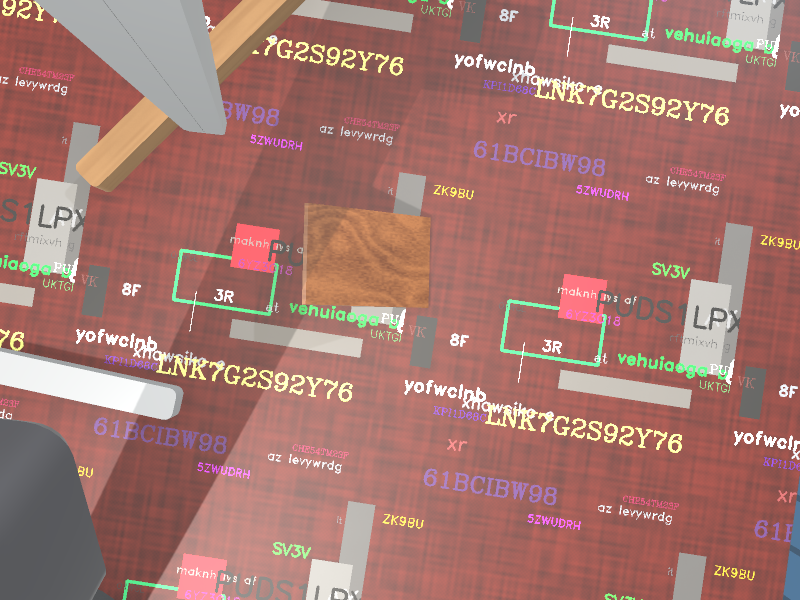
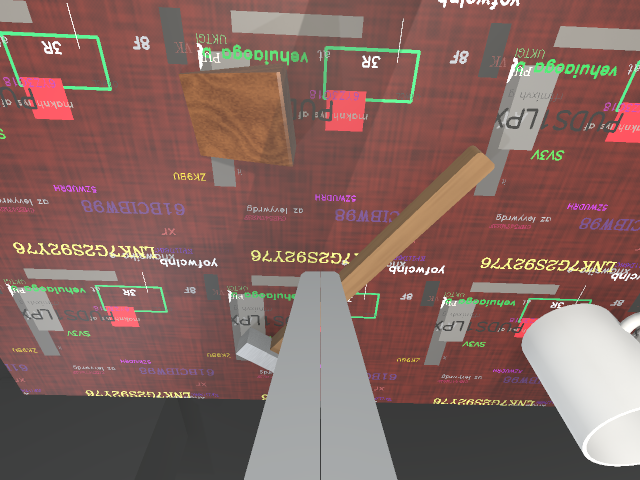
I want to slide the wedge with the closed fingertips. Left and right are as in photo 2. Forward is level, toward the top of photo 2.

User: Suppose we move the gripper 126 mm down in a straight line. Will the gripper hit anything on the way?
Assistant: No.
